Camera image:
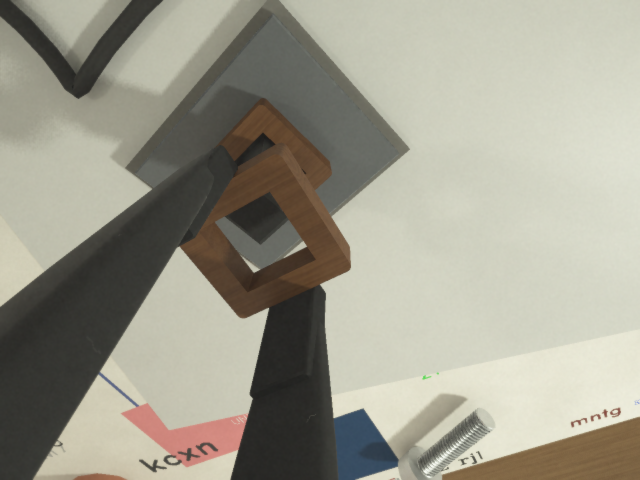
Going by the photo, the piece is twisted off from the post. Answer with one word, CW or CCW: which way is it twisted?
CW
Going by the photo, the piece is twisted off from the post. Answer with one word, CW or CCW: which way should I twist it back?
CCW
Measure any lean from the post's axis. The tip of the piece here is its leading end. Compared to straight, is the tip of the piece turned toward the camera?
No
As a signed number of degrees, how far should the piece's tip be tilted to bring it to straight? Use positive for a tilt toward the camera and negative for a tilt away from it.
+2°
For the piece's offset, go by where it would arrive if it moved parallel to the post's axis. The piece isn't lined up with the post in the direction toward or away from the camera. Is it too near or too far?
Too near
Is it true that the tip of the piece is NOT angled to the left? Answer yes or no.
yes
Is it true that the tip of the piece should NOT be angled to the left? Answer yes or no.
no
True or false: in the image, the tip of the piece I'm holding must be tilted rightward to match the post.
False
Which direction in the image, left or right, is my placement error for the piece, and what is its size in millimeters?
Right, 2.3 mm
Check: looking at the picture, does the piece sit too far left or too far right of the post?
Too far right
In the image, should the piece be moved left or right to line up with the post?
Left
